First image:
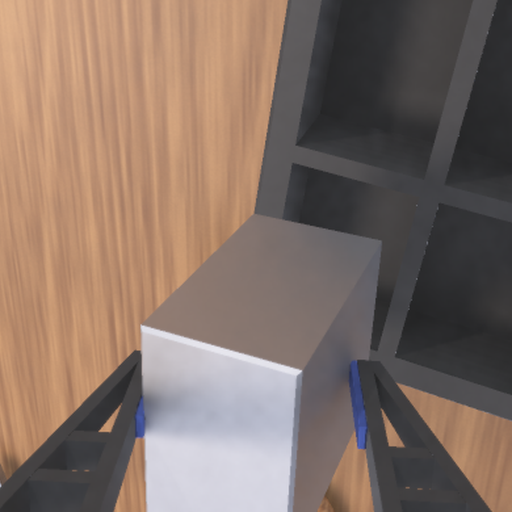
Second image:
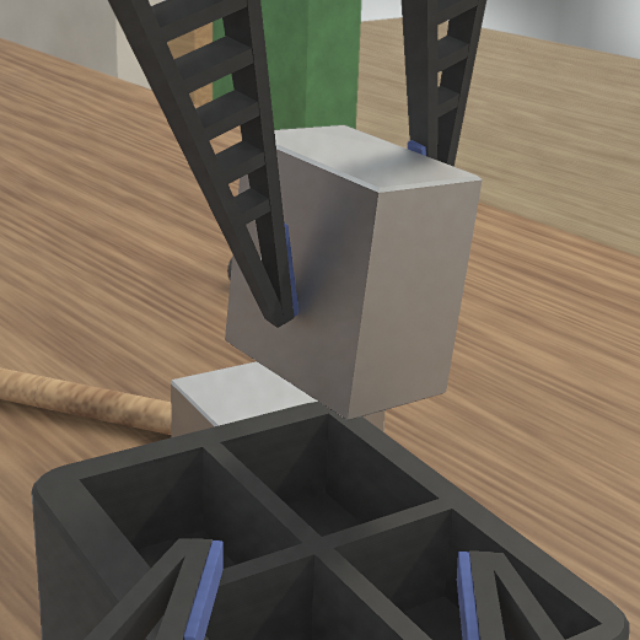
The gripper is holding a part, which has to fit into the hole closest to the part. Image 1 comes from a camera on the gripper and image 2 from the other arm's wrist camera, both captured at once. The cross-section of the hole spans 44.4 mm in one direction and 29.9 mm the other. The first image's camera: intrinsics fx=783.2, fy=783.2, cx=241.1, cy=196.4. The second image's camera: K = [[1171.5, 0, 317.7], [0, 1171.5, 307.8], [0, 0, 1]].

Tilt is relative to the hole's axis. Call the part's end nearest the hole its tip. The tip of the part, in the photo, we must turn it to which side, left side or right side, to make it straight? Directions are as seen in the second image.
right
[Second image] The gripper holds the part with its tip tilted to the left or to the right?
The tip is tilted to the left.
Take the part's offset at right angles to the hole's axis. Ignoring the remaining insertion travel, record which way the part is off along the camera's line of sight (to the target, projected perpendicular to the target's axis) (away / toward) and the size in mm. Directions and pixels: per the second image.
Toward, 1 mm
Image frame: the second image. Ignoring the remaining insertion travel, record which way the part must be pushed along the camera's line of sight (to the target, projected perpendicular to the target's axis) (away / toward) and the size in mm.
Away, 1 mm
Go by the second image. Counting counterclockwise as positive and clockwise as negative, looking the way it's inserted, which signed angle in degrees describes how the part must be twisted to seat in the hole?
-7°
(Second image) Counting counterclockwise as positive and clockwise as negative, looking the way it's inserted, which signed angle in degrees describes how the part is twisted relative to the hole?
7°
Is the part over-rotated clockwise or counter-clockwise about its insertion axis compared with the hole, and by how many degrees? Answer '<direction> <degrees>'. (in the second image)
counter-clockwise 7
